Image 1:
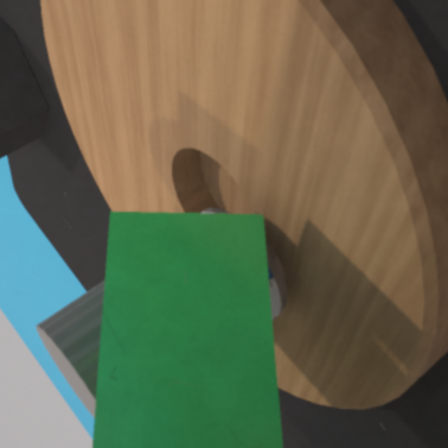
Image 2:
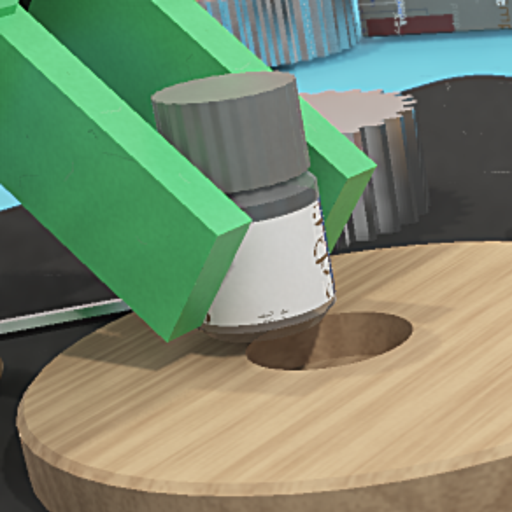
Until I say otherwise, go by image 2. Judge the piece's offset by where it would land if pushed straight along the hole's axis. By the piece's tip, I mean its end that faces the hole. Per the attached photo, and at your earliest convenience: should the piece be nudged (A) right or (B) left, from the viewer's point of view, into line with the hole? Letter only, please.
A
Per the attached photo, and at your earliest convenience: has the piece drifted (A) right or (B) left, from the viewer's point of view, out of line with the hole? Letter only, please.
B
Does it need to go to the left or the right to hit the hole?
right
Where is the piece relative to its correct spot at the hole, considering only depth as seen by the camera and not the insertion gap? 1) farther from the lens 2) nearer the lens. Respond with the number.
1
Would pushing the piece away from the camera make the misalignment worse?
Yes
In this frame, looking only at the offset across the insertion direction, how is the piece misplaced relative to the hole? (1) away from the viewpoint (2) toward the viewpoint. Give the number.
1
